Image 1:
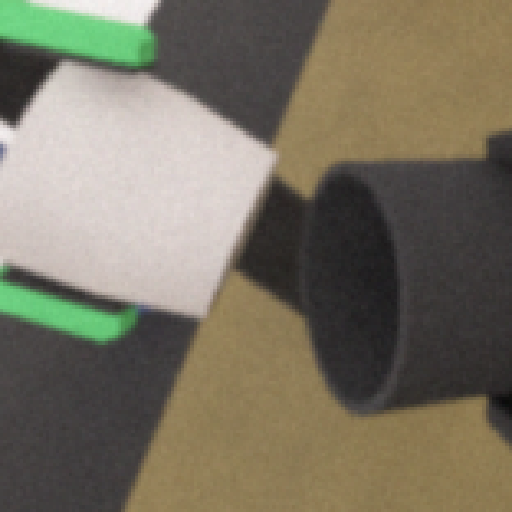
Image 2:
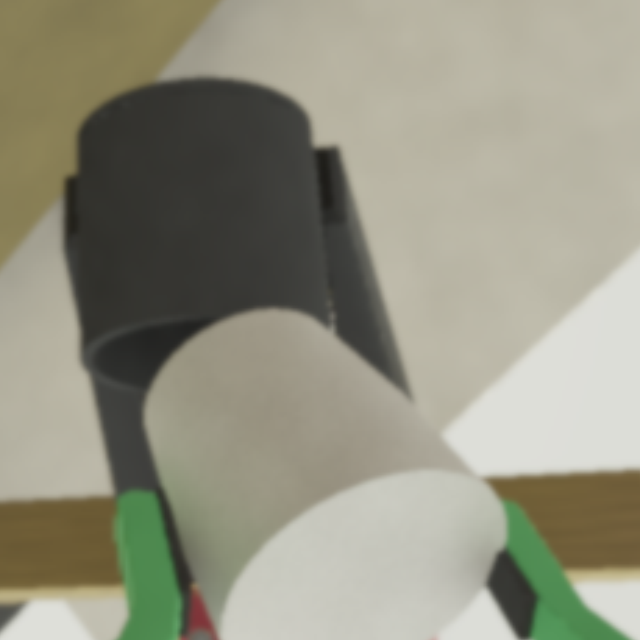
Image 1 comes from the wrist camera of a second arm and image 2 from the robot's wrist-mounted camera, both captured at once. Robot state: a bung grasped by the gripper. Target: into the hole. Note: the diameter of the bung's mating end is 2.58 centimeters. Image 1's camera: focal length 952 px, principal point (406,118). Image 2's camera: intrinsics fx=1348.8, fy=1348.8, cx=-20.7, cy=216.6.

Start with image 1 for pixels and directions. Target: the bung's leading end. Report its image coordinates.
(243,236)

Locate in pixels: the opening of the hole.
(347,286)

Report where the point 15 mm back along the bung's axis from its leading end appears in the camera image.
(129,187)

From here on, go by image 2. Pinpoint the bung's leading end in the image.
(241,391)

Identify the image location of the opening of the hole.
(205,358)

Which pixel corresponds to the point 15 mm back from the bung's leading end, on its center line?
(308,495)

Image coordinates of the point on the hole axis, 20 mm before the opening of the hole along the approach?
(216,533)

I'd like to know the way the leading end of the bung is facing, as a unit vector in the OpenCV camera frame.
[-0.27, -0.55, 0.79]

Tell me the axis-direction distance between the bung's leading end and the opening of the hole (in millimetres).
8 mm

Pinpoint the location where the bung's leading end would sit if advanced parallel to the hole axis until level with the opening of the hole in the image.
(236,317)

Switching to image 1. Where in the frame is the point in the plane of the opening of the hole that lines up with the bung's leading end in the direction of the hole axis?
(305,232)

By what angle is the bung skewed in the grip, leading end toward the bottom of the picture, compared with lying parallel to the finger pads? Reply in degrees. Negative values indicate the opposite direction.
16

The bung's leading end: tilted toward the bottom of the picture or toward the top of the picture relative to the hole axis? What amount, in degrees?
Down, 27 degrees

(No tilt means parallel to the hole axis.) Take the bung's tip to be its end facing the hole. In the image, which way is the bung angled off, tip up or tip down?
Tip down

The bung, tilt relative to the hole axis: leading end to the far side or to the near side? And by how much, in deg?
Near side, 21 degrees

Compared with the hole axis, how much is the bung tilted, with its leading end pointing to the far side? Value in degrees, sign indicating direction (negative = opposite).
-21

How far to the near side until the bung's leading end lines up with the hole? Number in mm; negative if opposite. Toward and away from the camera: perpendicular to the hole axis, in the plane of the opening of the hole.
12

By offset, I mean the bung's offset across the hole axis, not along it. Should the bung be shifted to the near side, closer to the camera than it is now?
Yes

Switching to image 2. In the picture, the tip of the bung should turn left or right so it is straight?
right
